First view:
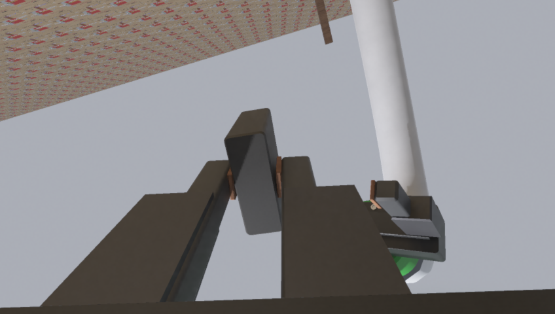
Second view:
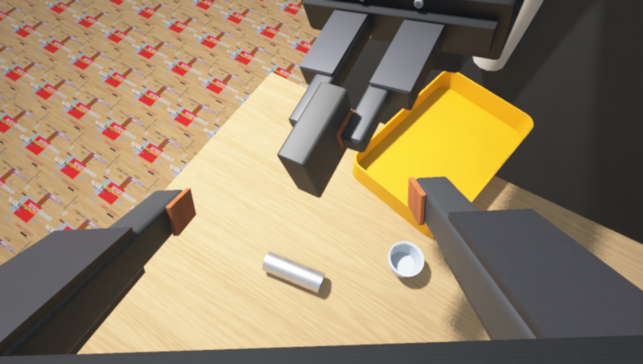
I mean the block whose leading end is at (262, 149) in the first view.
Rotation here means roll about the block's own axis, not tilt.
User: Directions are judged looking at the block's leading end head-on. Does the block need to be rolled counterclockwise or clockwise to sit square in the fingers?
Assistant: Counterclockwise

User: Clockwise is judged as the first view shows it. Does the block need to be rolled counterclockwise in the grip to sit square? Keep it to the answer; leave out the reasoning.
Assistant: No
